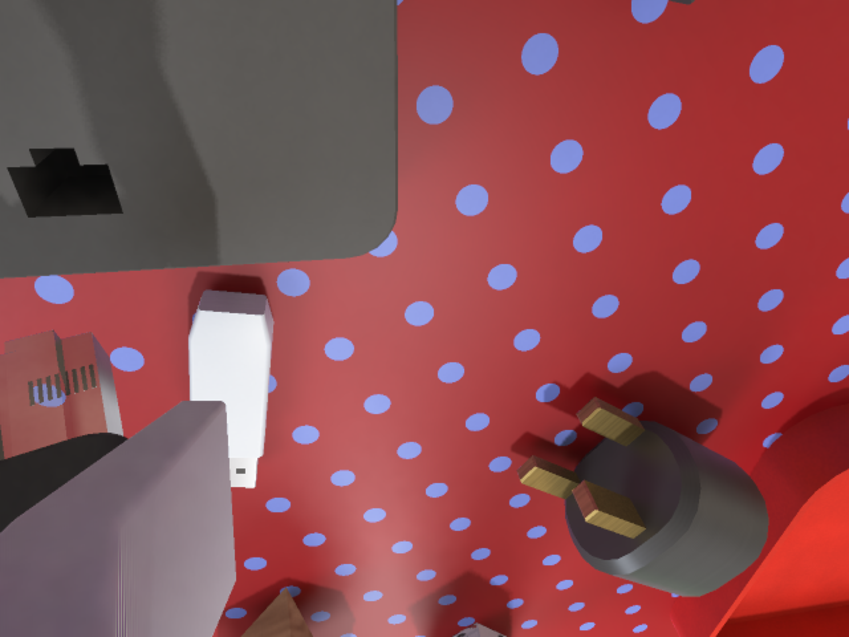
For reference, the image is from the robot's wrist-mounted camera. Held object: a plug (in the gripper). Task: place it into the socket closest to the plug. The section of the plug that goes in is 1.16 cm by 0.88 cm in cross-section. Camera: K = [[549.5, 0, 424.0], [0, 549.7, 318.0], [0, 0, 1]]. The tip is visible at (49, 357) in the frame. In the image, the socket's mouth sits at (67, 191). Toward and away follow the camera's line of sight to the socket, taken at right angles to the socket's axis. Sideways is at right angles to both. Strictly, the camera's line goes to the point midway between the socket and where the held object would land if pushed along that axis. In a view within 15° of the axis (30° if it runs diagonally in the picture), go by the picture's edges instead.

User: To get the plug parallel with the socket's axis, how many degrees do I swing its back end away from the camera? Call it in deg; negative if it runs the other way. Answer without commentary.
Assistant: -5
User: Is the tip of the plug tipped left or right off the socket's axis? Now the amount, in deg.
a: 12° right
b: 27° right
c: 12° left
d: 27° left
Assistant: d
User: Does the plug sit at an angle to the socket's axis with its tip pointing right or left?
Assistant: Left
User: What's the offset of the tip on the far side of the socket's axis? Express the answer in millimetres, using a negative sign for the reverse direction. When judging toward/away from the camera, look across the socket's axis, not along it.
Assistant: 12.8
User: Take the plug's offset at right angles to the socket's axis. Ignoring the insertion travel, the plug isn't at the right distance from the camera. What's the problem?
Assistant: It's too far from the camera.
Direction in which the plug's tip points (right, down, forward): [-0.41, -0.79, 0.45]
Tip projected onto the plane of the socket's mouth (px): (88, 293)
